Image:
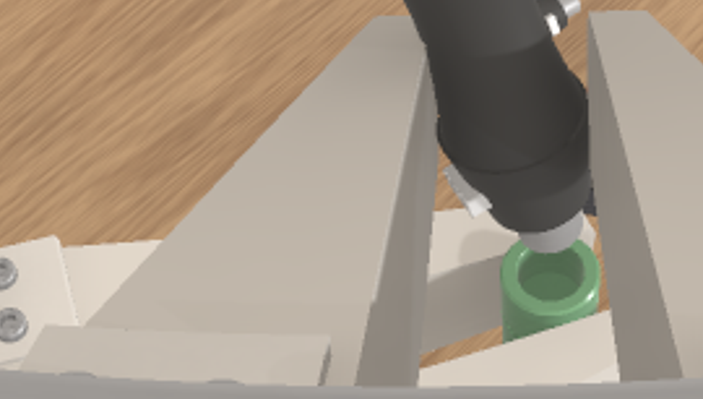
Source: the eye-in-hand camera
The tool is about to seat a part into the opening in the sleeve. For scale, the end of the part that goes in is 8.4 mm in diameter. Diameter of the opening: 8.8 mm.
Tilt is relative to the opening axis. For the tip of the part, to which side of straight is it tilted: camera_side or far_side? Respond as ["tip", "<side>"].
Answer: ["tip", "camera_side"]

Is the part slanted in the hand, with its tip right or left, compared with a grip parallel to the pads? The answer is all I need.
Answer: Right

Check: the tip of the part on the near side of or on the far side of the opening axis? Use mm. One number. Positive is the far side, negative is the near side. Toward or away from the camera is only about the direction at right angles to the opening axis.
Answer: 2.9

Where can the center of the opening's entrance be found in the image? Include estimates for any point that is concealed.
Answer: (550, 271)

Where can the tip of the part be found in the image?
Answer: (551, 228)

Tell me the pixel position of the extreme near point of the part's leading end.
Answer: (550, 253)

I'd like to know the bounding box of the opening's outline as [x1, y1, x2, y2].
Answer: [516, 242, 584, 300]

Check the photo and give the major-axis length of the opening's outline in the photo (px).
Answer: 68 px

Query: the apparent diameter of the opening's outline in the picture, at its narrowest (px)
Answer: 57 px

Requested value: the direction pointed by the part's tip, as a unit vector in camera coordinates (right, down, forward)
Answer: [0.23, 0.77, 0.60]

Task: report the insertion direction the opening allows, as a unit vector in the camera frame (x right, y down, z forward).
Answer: [0.01, 0.74, 0.68]

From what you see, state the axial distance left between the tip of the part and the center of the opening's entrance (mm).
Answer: 5.7 mm

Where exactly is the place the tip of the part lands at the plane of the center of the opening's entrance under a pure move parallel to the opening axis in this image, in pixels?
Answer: (551, 252)

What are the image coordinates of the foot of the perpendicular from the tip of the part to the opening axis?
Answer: (550, 247)

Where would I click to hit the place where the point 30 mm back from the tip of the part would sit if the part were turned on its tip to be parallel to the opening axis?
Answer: (554, 71)
